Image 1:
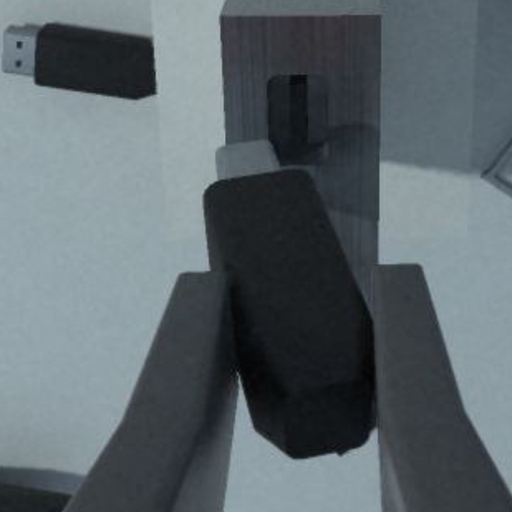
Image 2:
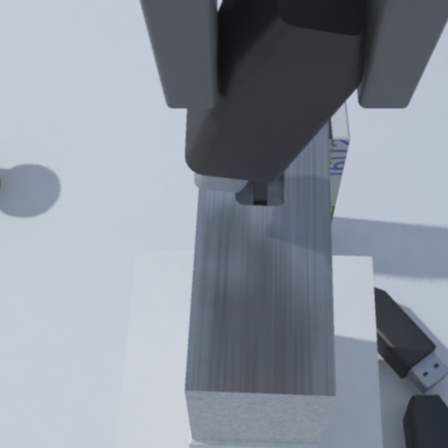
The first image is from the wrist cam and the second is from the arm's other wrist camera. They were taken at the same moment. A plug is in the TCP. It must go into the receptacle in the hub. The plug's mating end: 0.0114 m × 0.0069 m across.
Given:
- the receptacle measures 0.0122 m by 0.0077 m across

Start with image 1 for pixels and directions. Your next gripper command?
Tilt the plug's rear end 16° left and 11° closer to the camera, pivoting on its tip. Roll it 2° clockwise, as seen from its rear end. Shift the plug 5.4 mm right and 5.0 mm closer to the camera. Then slide it straight in.
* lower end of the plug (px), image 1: (245, 181)
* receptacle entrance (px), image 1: (297, 120)
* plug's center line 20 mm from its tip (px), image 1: (280, 283)
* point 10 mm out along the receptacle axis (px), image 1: (295, 147)
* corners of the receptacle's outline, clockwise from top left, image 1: (266, 74), (327, 74), (328, 165), (269, 165)
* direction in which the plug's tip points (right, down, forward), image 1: [-0.25, -0.60, 0.76]
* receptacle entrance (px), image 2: (261, 172)
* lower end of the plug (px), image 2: (219, 152)
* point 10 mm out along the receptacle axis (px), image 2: (263, 132)
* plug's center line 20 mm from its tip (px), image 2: (258, 89)
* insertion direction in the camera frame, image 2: [0.00, 0.49, 0.87]
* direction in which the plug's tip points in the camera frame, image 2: [-0.24, 0.26, 0.93]
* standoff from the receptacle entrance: 10.4 mm
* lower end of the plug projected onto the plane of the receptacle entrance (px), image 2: (220, 193)
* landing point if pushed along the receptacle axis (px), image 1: (251, 151)
